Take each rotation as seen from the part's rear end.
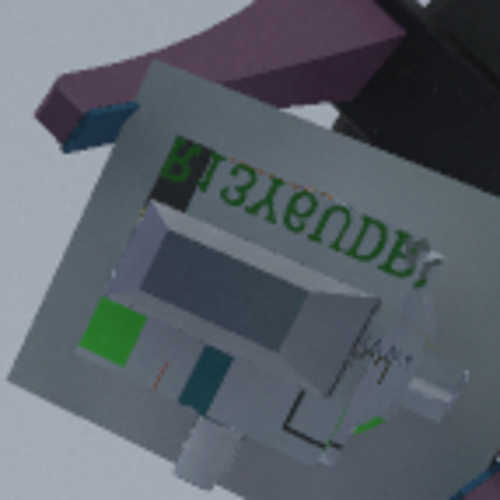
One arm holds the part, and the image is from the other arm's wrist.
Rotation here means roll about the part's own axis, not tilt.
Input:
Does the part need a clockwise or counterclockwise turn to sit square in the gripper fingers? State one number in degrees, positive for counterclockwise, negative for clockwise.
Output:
20

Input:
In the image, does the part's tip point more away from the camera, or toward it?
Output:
Toward
